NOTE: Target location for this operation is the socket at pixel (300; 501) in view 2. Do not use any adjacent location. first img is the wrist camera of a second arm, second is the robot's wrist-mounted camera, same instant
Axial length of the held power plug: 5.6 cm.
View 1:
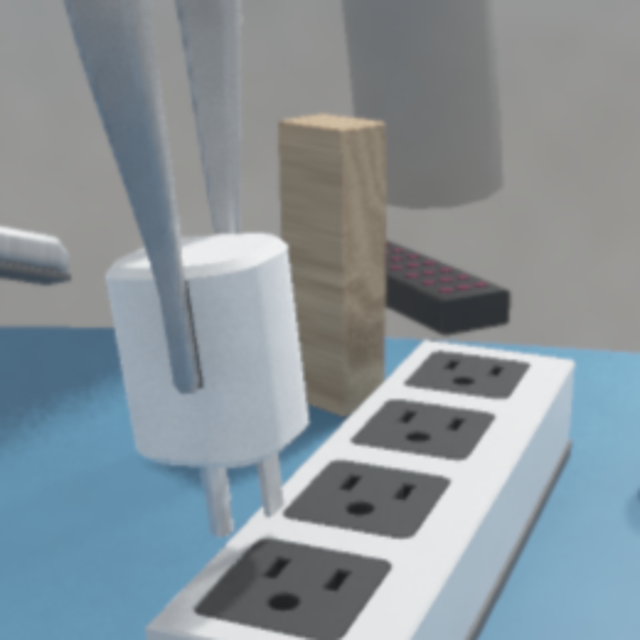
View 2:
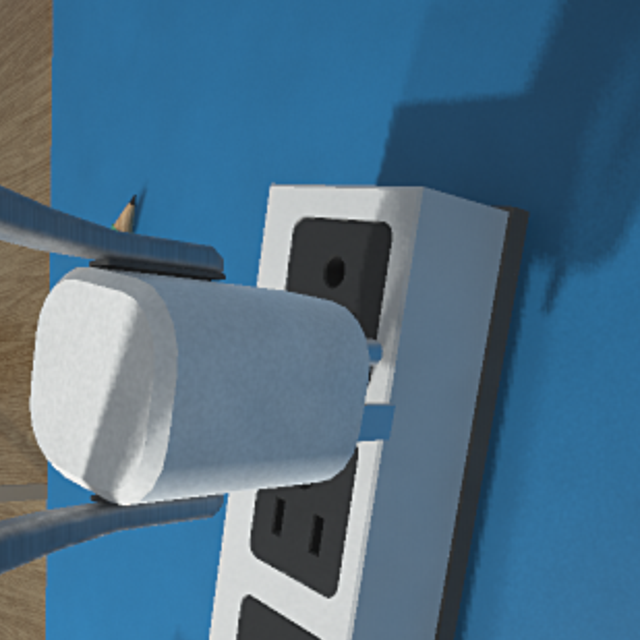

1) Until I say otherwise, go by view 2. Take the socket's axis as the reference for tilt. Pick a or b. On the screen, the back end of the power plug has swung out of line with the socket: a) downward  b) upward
a
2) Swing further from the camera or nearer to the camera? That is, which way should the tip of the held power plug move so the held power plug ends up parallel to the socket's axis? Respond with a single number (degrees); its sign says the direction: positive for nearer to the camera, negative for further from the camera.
6
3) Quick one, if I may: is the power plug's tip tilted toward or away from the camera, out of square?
Away
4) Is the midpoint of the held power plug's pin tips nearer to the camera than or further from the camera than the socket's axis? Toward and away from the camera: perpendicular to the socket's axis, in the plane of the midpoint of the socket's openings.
nearer
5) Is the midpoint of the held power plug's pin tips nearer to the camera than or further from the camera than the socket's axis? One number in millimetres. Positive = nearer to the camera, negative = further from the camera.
25
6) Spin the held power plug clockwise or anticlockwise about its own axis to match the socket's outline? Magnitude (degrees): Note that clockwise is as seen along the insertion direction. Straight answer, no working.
anticlockwise, 2°
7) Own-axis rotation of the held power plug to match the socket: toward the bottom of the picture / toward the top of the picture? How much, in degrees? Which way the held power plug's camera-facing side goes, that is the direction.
up, 2°
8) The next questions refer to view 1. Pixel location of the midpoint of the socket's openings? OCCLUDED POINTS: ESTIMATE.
(369, 496)
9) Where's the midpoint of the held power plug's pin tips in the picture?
(235, 520)
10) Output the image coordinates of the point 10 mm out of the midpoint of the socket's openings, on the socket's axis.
(369, 454)
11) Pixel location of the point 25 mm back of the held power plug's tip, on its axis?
(218, 404)
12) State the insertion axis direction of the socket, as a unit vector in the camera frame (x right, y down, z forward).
[0.03, 0.88, 0.48]
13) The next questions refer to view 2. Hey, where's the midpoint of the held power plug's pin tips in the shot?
(368, 384)
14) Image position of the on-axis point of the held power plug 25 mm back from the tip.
(265, 384)
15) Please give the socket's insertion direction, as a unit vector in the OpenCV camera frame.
[0.73, 0.02, 0.69]
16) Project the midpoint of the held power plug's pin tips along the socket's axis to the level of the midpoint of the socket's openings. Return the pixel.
(384, 385)
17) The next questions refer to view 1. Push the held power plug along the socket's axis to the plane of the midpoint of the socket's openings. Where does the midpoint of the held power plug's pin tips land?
(236, 537)
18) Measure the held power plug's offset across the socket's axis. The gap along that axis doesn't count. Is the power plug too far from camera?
No
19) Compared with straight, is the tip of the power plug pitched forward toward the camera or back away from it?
The tip is pitched forward toward the camera.
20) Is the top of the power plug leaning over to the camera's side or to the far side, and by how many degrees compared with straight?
To the far side, 3 degrees.
